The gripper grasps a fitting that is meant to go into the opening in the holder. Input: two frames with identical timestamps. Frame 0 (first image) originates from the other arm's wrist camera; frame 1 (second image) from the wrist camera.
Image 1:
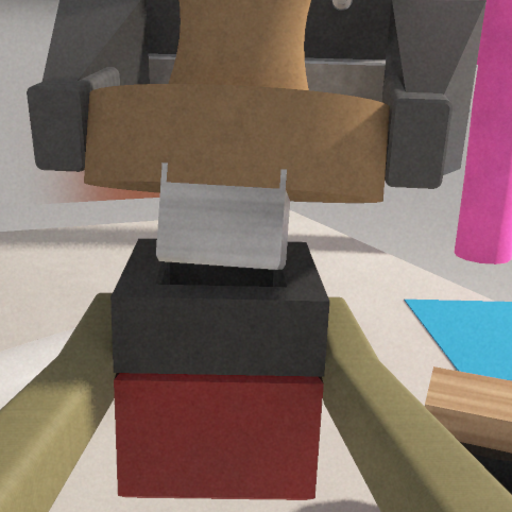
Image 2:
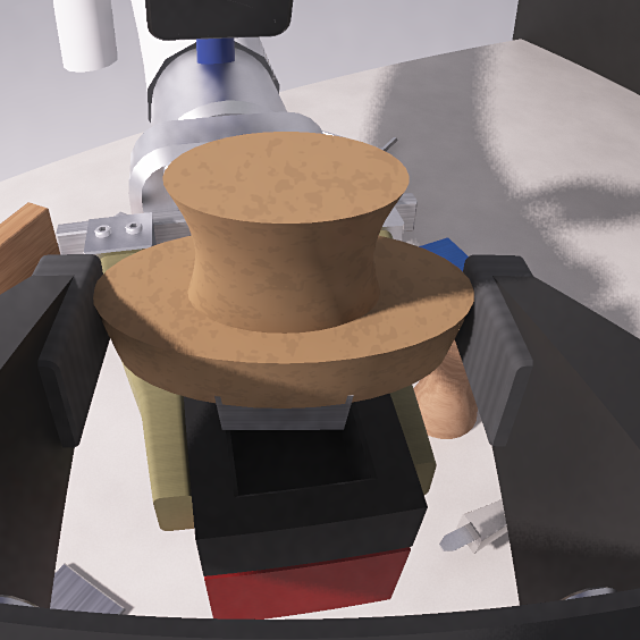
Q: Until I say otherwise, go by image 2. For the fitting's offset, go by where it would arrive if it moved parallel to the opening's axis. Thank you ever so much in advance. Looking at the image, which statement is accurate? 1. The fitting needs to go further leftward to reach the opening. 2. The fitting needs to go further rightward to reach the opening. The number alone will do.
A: 2
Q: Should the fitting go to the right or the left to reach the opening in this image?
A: The right
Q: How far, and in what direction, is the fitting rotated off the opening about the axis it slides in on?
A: 8 degrees clockwise
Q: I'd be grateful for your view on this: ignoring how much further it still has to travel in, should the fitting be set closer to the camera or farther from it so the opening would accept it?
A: closer
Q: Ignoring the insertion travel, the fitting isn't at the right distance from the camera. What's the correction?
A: Bring it closer to the camera.
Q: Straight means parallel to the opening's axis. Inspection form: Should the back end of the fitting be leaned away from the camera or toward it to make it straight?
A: The back end should be leaned 18° away from the camera.
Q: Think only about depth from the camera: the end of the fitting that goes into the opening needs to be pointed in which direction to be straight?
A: Toward the camera
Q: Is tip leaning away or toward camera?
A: away
